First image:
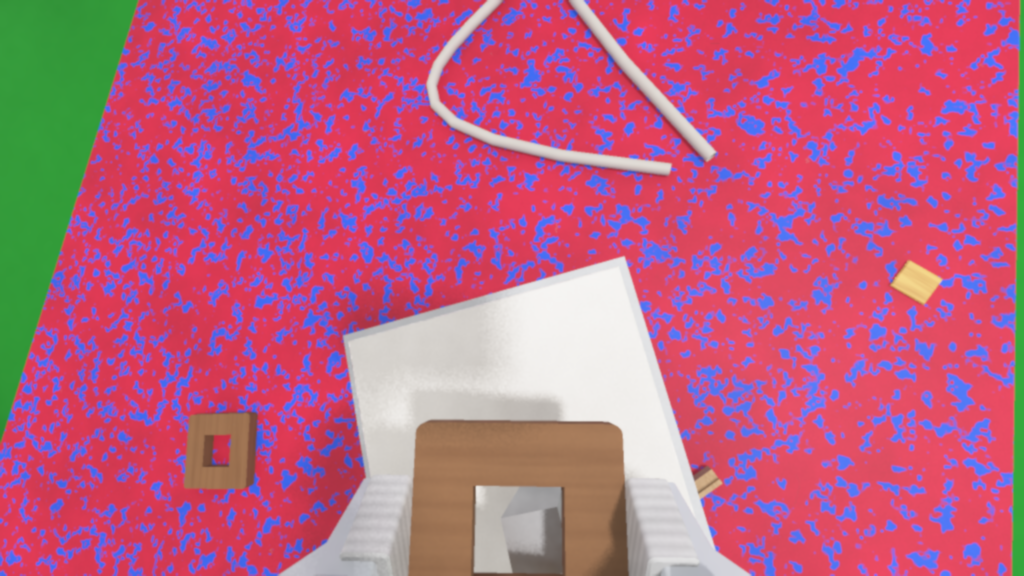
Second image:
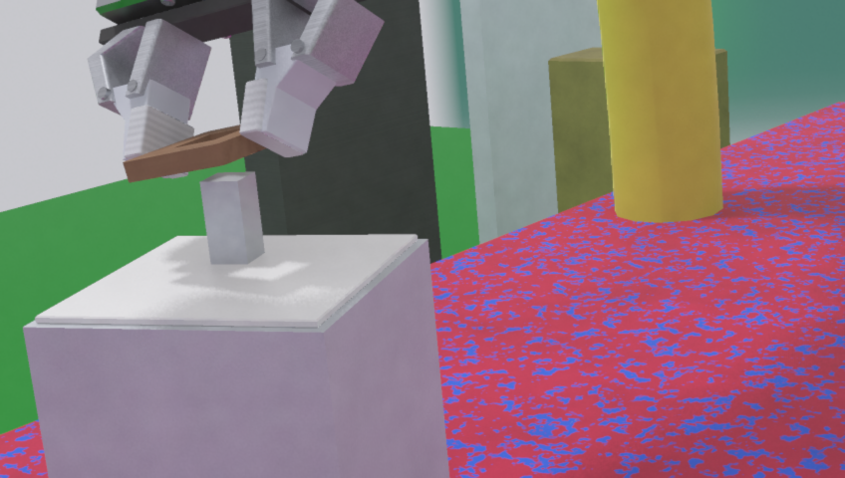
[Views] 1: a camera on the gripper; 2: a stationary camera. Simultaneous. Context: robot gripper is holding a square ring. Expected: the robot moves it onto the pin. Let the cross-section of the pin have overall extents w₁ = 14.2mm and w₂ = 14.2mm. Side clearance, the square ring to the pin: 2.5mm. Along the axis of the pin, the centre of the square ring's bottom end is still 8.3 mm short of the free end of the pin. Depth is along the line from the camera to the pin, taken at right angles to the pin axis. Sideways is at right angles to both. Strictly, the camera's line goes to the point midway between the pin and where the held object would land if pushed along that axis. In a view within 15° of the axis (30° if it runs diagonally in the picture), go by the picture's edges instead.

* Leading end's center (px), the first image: (518, 525)
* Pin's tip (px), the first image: (535, 544)
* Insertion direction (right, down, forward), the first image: [0.19, 0.16, 0.97]
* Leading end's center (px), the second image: (217, 157)
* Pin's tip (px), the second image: (227, 176)
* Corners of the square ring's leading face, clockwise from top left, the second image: (126, 183), (212, 150), (307, 131), (224, 165)
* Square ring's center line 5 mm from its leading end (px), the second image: (213, 143)
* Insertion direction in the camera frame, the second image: [0.09, 0.96, 0.25]
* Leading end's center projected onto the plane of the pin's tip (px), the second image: (220, 181)
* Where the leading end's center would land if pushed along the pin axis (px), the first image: (524, 512)

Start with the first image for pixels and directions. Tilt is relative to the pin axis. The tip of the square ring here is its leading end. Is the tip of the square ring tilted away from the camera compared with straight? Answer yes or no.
yes

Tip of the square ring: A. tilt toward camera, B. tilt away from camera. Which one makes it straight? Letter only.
A

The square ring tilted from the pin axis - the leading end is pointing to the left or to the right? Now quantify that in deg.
8° left

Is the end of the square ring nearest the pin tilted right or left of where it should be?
left

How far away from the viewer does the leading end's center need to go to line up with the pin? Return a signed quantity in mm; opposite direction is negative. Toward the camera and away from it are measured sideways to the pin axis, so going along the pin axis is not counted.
5.3

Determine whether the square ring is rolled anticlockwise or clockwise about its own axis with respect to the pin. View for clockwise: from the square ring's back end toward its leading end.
Clockwise

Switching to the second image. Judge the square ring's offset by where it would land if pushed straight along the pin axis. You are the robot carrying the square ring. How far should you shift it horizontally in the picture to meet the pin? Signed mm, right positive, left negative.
+2.5 mm

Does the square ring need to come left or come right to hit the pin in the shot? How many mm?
Right, 2.5 mm
